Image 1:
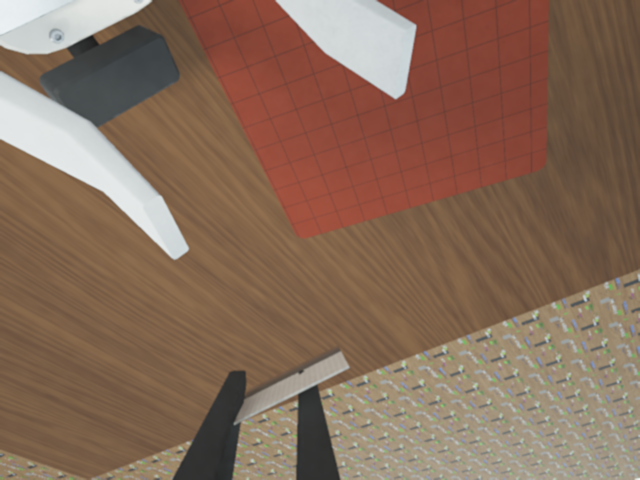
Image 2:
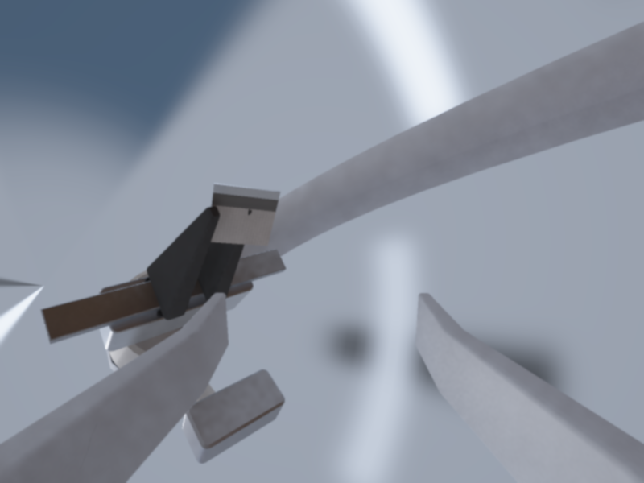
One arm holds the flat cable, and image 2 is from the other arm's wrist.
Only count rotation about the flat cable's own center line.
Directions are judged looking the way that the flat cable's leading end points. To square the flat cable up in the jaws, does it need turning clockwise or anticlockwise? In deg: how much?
26° clockwise
